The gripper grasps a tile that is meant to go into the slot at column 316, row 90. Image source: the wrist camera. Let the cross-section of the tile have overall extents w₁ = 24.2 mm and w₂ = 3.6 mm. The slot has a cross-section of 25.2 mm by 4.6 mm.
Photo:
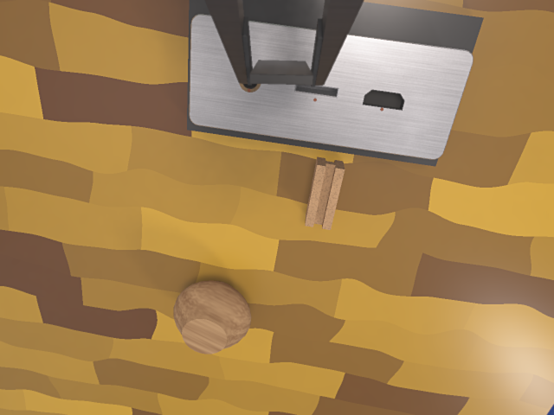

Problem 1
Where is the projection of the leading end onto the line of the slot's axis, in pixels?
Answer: [316, 96]
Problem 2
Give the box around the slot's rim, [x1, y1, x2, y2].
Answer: [295, 83, 338, 96]
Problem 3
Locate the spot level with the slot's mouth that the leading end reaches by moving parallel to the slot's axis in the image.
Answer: [286, 60]
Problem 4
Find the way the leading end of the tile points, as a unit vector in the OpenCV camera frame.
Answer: [0.02, -0.46, 0.89]
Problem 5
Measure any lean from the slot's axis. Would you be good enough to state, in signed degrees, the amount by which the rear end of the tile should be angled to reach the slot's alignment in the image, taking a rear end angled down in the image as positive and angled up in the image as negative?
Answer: -2°
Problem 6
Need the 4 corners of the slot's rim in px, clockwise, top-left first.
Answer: [296, 83], [338, 89], [336, 96], [295, 91]
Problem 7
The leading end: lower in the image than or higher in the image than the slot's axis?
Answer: Higher
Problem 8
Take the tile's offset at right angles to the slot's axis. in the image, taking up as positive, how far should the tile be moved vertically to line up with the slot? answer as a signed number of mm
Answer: -16 mm
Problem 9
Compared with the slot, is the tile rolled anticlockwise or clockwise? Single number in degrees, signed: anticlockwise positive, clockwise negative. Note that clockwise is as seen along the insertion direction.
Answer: 6
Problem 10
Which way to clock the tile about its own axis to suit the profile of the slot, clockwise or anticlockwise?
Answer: Clockwise
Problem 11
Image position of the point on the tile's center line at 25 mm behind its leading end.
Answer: [281, 69]
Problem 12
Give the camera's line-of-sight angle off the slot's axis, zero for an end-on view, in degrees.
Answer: 7
